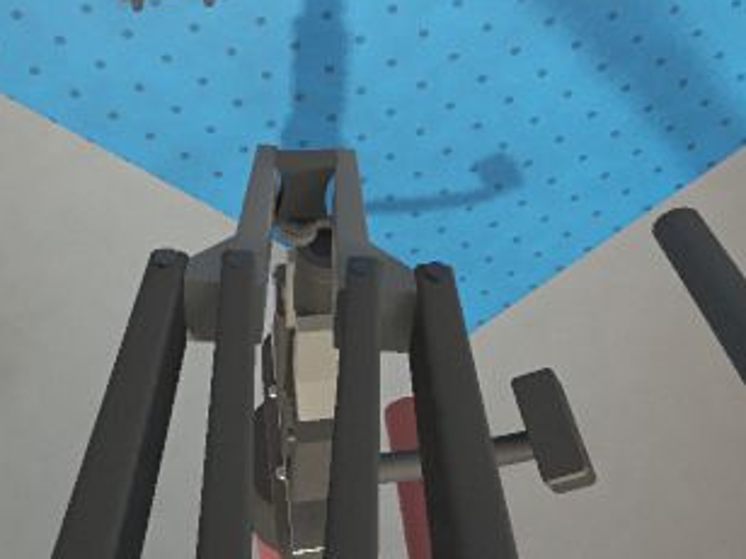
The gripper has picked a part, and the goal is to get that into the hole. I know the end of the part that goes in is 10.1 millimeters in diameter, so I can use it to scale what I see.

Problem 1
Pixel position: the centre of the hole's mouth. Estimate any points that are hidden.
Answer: [326, 240]

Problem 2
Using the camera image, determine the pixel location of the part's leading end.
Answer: [297, 232]

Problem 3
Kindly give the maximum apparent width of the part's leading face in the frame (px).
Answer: 35 px

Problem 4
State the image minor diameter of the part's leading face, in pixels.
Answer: 27 px

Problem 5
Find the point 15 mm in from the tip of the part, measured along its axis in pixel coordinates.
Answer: [302, 191]

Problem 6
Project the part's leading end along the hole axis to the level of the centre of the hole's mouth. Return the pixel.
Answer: [295, 286]

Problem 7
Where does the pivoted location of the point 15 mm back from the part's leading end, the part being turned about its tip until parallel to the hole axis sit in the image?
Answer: [298, 197]

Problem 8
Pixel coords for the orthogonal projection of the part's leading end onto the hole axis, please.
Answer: [330, 185]

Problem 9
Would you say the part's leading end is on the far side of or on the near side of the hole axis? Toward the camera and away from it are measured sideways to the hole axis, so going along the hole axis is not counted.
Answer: Near side

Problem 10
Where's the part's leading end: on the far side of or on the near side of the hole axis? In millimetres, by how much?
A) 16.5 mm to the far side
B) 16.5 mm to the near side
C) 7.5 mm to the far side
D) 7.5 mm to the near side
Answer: B

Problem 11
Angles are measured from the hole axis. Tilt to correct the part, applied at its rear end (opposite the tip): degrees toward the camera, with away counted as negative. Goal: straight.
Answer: 7°

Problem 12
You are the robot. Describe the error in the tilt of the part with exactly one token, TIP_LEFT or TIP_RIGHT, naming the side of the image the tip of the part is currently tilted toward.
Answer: TIP_LEFT
